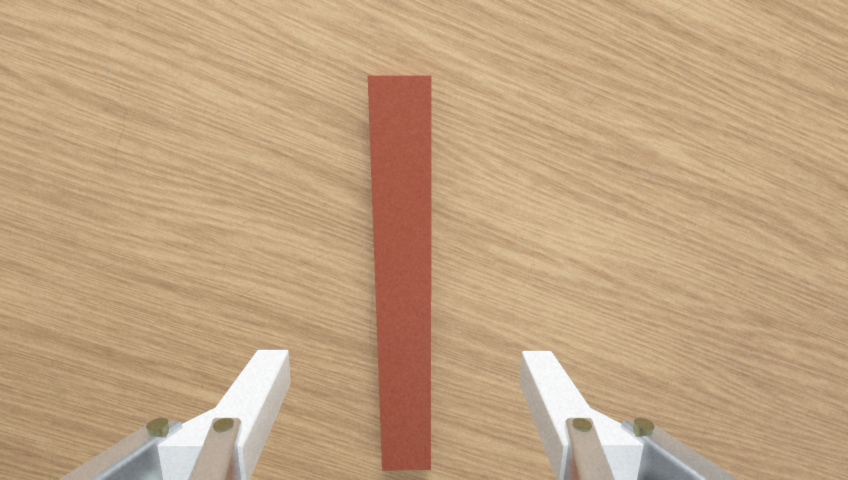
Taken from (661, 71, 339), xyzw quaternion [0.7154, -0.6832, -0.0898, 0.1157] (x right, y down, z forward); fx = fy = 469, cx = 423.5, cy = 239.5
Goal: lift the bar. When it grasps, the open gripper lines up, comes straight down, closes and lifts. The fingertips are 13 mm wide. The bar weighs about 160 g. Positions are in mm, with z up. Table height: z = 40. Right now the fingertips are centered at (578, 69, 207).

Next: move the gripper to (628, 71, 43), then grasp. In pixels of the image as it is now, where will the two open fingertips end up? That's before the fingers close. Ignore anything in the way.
(347, 152) and (466, 154)

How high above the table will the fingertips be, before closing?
3 mm

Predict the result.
It's held firmly, and lifts cleanly.
